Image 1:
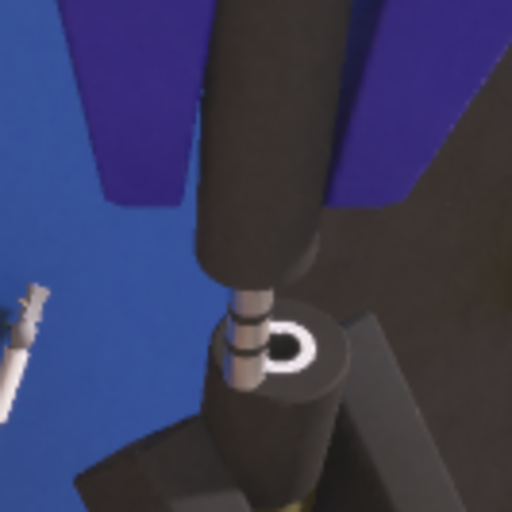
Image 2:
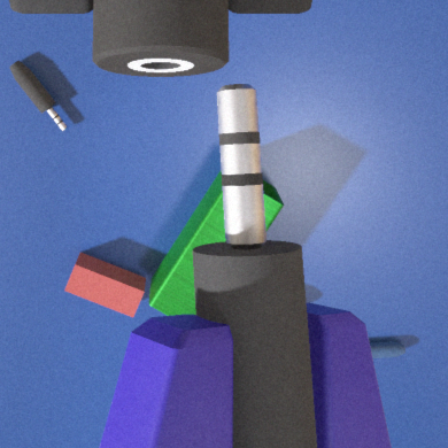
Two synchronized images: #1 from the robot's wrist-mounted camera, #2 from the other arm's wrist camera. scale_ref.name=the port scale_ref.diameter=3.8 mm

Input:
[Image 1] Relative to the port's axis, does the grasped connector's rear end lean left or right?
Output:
left

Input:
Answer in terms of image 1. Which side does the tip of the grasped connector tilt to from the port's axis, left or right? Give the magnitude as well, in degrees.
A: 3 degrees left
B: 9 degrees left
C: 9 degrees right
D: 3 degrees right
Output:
D

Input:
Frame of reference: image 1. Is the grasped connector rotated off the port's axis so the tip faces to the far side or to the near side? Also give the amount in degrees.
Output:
1 degree to the far side

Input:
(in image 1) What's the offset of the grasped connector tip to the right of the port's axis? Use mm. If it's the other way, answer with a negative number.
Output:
-3

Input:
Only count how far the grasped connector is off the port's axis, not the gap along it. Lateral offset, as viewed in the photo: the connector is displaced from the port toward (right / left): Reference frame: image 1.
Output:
Left

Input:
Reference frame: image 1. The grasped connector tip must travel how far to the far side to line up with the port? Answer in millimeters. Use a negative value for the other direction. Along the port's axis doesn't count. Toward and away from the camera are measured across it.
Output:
7

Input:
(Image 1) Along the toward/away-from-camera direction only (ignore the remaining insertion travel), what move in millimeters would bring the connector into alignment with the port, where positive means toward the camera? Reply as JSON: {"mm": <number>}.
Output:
{"mm": -7}
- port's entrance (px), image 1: (280, 347)
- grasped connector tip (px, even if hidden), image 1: (243, 378)
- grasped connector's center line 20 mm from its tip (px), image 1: (261, 181)
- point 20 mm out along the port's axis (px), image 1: (319, 151)
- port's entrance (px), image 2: (160, 65)
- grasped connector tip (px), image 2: (236, 85)
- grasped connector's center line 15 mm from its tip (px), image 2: (247, 259)
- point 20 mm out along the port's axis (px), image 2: (160, 289)
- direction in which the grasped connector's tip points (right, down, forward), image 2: [-0.05, -0.99, 0.12]
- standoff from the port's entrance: 2 mm
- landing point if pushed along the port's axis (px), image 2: (235, 60)
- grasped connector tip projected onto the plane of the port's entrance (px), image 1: (240, 397)

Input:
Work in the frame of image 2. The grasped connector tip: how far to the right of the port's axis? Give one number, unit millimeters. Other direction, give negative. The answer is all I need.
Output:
7

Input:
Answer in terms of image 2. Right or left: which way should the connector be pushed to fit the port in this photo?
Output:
It should be pushed to the left.

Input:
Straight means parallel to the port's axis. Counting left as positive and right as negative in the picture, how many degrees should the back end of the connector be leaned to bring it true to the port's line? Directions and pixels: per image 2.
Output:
3°

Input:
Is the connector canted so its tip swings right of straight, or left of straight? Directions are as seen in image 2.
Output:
Left
